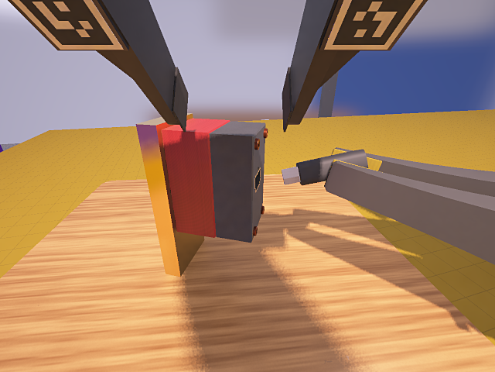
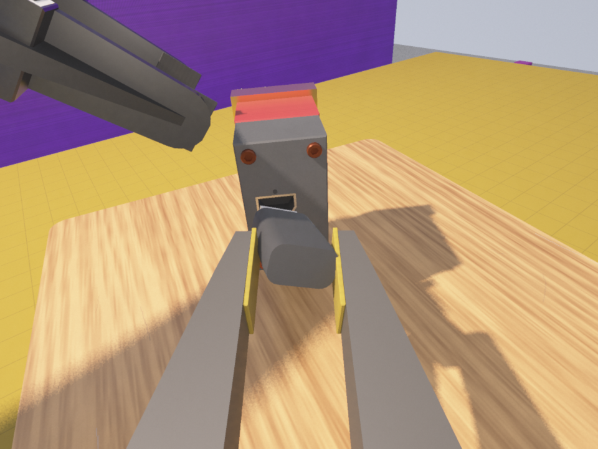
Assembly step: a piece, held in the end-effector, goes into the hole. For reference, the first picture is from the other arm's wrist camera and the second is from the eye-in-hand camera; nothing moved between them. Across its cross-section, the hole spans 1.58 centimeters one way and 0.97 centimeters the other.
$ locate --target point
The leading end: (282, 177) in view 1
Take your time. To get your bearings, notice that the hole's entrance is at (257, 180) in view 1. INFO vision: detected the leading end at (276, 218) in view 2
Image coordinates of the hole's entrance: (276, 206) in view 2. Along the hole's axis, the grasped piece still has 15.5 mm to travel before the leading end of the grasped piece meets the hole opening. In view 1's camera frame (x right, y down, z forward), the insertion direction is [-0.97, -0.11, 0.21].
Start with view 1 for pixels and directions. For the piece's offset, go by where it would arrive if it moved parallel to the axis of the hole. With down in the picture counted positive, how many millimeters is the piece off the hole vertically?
-3 mm
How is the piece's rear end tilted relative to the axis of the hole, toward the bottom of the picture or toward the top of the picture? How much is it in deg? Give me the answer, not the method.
up, 18°
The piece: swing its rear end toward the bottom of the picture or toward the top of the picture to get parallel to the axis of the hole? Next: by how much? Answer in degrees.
down, 18°
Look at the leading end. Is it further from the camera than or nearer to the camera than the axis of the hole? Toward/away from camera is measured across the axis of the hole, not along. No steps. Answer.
nearer
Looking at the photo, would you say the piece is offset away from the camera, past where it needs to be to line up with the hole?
No
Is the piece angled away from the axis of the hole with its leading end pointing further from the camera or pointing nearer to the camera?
nearer
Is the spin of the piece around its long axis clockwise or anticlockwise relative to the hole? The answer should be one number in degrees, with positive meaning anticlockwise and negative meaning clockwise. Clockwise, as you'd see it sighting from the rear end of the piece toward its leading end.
-20
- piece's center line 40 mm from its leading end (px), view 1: (352, 162)
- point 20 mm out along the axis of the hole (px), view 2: (279, 233)
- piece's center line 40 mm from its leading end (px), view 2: (299, 260)
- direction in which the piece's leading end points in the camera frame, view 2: [-0.23, -0.32, 0.92]
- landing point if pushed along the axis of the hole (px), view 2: (274, 198)
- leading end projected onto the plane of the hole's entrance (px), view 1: (257, 174)
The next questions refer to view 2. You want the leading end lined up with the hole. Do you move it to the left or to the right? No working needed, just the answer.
right
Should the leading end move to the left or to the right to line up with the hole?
right
